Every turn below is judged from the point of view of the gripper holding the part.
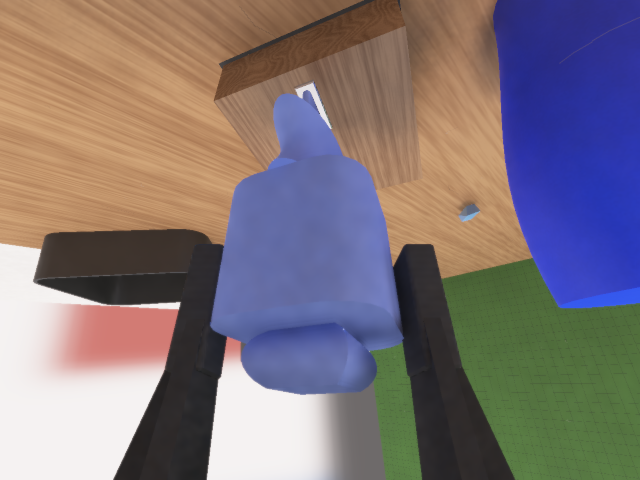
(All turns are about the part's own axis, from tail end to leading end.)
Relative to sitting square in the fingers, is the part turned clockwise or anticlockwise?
Anticlockwise
